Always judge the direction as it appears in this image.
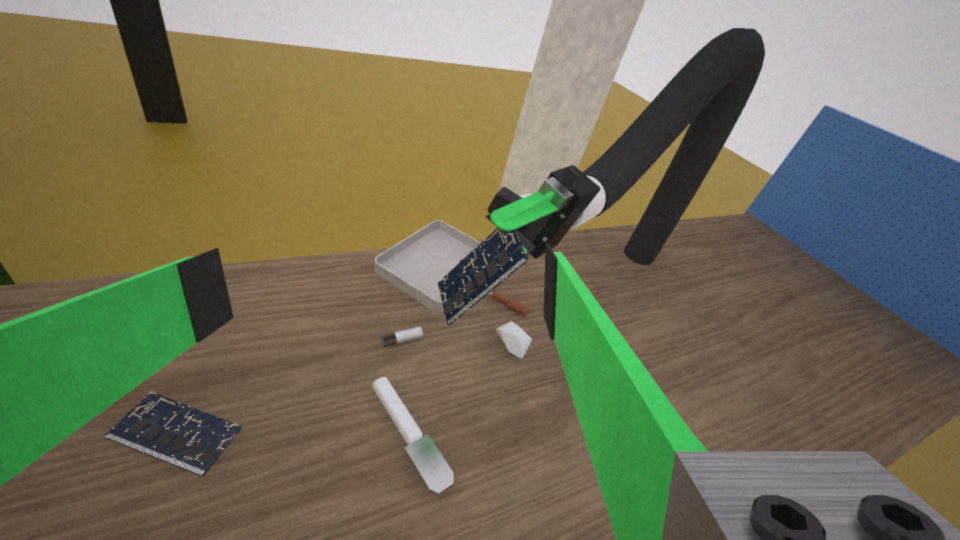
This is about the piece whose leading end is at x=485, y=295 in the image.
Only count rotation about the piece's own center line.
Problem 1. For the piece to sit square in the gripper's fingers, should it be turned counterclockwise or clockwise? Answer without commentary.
counterclockwise
